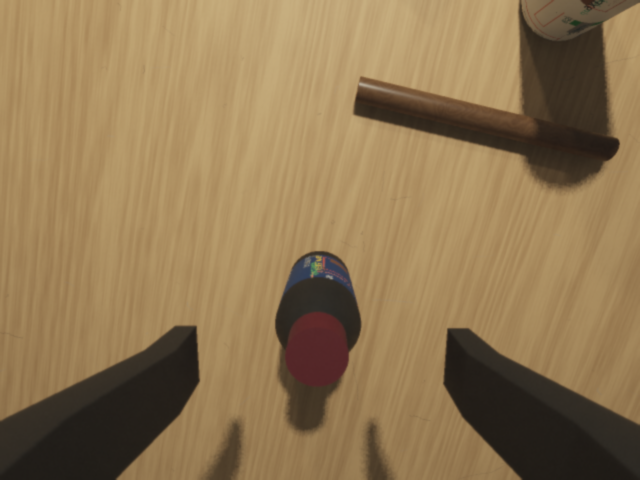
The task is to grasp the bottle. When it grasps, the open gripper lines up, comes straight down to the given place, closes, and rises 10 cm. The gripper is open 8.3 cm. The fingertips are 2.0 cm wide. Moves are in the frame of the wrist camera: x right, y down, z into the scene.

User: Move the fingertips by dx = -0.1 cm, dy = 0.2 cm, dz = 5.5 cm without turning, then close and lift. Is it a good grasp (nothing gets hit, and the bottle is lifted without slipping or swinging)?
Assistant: Yes.

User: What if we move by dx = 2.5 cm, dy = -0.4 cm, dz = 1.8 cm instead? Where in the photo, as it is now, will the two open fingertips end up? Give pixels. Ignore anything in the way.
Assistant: (279, 328) and (494, 330)

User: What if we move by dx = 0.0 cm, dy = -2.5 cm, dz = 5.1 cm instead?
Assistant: (234, 268) and (408, 270)
